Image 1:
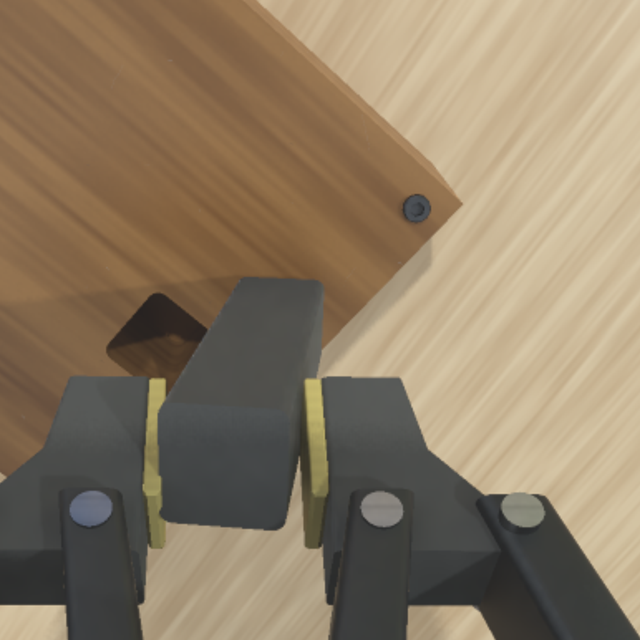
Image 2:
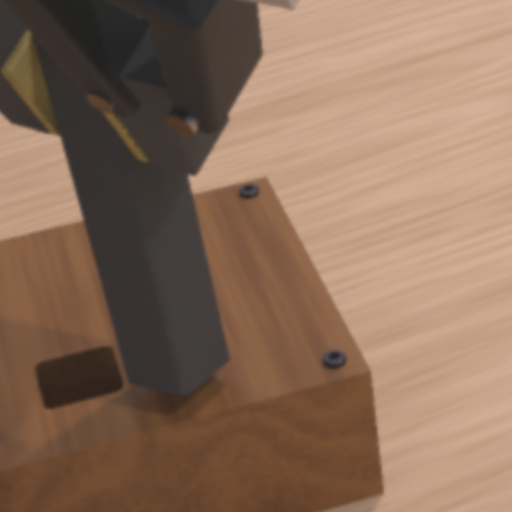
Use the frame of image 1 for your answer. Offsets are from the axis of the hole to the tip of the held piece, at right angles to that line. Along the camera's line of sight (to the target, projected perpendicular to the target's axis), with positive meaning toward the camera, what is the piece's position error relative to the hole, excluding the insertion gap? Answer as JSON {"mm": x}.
{"mm": 8.0}

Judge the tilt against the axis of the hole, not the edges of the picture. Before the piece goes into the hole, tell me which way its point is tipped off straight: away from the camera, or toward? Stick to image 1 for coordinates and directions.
Away

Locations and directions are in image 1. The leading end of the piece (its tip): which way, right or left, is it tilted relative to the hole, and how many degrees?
Right, 8°

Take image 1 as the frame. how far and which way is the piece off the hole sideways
19.8 mm right

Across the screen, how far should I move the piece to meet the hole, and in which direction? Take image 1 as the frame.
19.8 mm to the left
